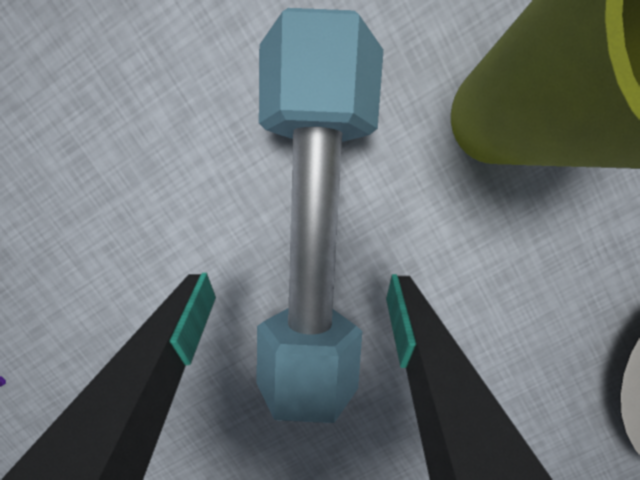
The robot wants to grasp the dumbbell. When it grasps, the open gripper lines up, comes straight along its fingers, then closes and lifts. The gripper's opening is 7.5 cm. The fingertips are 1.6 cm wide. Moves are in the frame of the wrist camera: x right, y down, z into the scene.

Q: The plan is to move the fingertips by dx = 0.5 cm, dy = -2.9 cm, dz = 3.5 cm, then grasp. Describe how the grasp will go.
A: It's held firmly, and lifts cleanly.
